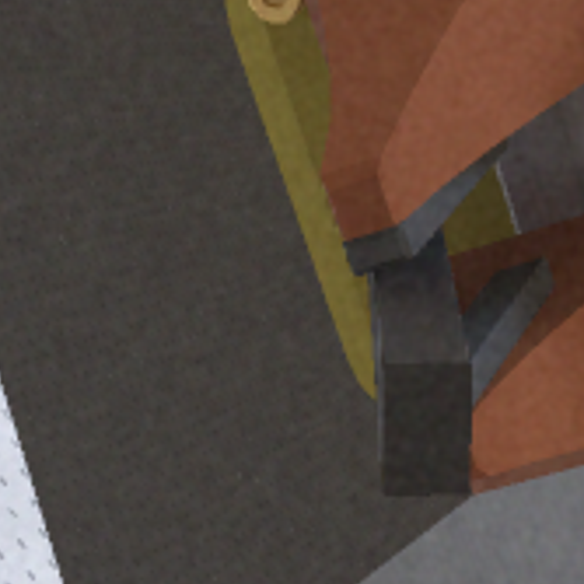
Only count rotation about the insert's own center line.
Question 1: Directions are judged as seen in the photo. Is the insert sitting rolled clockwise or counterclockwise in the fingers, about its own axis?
Clockwise
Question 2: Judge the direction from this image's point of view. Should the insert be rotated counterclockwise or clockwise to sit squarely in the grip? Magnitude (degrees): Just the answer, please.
19.1 degrees counterclockwise
